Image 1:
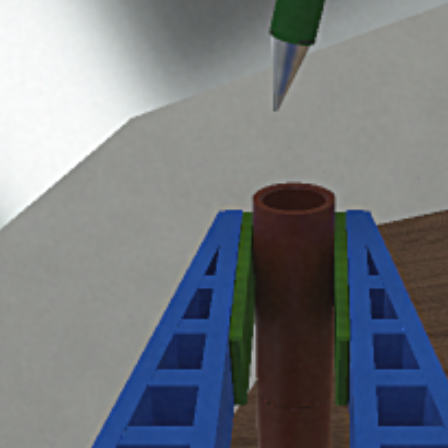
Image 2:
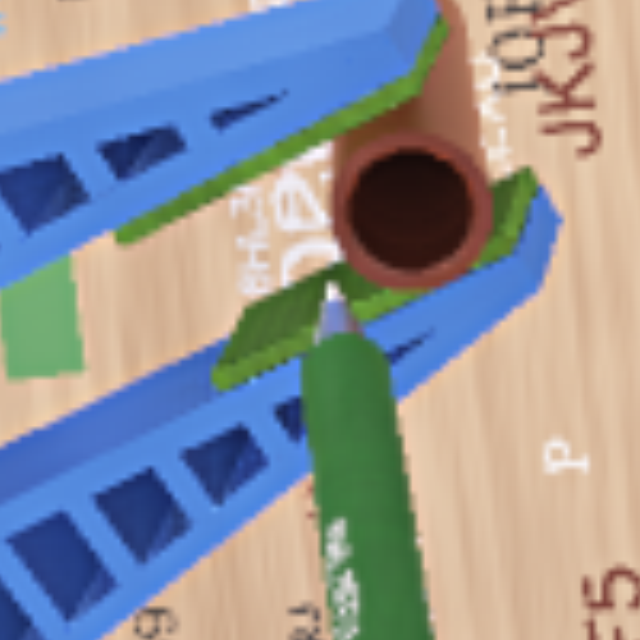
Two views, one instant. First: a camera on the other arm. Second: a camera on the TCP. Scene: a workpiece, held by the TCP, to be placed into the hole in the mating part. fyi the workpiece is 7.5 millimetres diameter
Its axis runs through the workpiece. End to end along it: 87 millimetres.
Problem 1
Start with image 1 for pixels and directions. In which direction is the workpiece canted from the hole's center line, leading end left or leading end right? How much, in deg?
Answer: left, 13°
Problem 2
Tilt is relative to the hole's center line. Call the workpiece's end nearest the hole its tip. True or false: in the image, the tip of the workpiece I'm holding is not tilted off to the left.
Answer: False
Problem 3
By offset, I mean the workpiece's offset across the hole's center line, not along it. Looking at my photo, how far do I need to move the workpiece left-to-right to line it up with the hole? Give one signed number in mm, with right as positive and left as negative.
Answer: +3 mm
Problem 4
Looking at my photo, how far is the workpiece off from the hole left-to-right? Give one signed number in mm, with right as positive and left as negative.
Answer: -3 mm
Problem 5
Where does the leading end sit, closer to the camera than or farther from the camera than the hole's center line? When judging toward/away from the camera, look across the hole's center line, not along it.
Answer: closer
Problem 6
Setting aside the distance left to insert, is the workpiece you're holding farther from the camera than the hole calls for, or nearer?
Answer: Nearer
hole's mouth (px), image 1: [294, 197]
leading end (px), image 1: [275, 110]
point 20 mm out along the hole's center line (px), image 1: [294, 89]
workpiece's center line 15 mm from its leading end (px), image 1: [295, 23]
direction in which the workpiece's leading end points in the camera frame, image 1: [-0.23, 0.86, 0.45]
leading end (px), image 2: [332, 289]
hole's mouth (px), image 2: [411, 213]
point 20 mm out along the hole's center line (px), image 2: [416, 287]
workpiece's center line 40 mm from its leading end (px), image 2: [374, 575]
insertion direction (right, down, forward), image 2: [-0.05, -0.52, 0.85]
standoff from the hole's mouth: 18 mm
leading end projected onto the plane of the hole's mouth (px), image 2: [333, 222]
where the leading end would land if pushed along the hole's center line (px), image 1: [276, 211]
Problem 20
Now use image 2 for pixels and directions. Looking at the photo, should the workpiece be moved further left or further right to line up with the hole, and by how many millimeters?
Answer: Further right, 7 mm
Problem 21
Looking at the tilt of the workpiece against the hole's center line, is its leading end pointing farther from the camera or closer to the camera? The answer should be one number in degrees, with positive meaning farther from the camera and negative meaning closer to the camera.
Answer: -12
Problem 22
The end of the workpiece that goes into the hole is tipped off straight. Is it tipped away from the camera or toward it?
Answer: toward
